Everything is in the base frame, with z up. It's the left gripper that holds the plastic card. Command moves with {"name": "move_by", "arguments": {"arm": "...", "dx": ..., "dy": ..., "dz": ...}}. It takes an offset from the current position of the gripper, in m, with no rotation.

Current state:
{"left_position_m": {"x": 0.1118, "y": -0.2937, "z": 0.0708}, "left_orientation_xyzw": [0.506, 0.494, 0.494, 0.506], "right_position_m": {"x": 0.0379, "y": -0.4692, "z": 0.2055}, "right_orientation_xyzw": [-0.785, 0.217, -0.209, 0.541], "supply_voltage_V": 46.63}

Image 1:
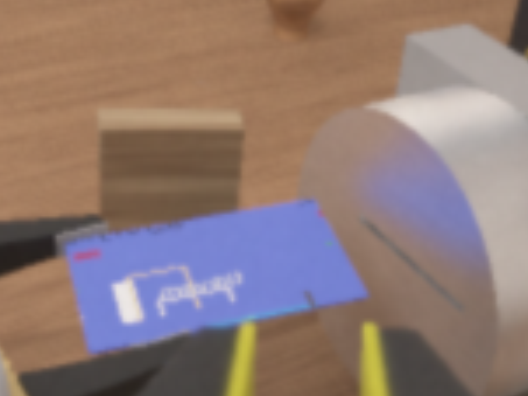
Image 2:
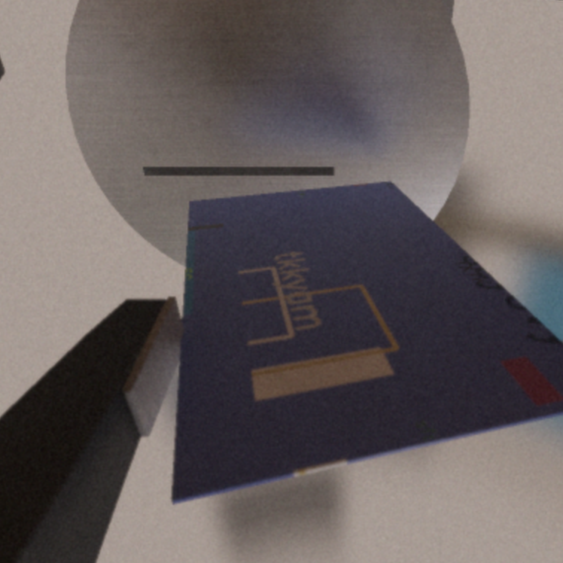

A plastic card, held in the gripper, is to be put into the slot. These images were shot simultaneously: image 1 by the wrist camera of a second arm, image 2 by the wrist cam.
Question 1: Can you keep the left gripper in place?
{"name": "move_by", "arguments": {"arm": "left", "dx": 0.0000, "dy": 0.0000, "dz": 0.0000}}
